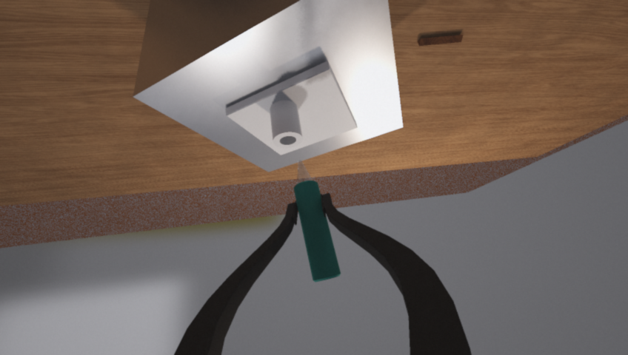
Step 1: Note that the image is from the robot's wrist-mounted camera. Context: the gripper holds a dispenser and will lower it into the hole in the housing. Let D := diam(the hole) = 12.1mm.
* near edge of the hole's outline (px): [287, 136]
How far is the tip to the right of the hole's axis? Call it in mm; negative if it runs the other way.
+6.2
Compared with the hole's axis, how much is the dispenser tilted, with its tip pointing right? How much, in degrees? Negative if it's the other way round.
-4.1
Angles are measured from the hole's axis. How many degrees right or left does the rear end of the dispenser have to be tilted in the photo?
4.1° left.
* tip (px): [299, 160]
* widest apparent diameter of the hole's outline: 17 px
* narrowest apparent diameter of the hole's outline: 9 px
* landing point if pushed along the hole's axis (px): [296, 138]
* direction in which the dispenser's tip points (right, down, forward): [-0.22, -0.90, 0.38]
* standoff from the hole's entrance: 17.7 mm
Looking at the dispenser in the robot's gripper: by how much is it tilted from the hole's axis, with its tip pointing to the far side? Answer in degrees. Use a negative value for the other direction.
-0.2
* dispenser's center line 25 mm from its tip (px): [307, 195]
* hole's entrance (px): [288, 140]
